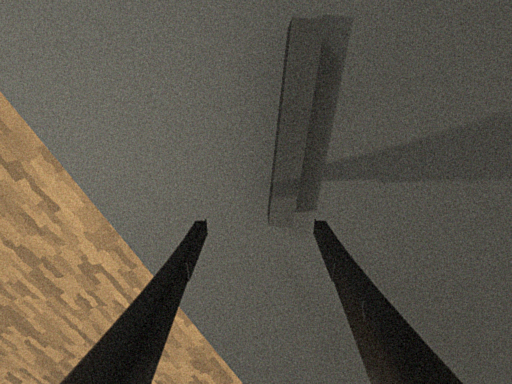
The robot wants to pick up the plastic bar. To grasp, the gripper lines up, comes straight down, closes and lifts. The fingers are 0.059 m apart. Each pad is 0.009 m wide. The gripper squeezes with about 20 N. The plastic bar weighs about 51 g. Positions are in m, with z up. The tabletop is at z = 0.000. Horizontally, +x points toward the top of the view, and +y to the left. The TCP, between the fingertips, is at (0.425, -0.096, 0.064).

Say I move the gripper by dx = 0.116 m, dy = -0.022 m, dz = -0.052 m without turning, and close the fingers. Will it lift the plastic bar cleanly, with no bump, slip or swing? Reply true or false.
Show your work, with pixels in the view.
Open fingertips: (248, 4) and (352, 2)
Their height above the table: 0.012 m
Way in: clear.
Between the pads: nothing. They close 0.005 m to the side of it.
Answer: false

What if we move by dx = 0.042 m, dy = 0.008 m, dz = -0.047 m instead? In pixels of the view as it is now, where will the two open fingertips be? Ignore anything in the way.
(204, 137) and (292, 136)

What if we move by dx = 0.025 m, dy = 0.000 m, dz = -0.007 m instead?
(206, 179) and (315, 179)

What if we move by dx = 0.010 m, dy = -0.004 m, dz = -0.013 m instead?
(217, 200) and (317, 200)

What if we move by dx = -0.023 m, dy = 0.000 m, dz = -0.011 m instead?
(213, 249) and (306, 249)
